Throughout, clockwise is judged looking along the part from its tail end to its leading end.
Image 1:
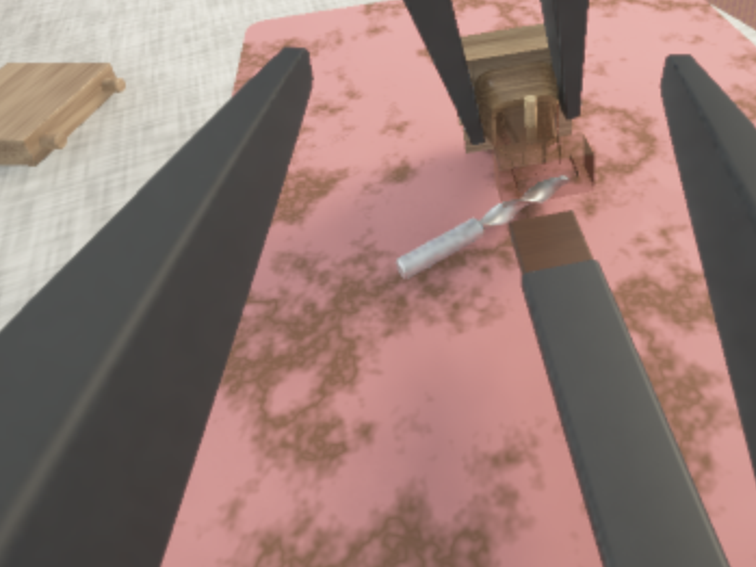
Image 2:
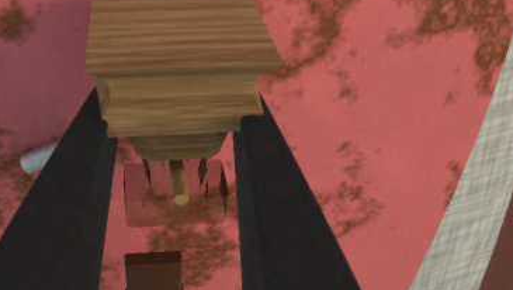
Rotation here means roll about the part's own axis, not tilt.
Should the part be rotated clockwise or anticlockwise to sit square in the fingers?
clockwise
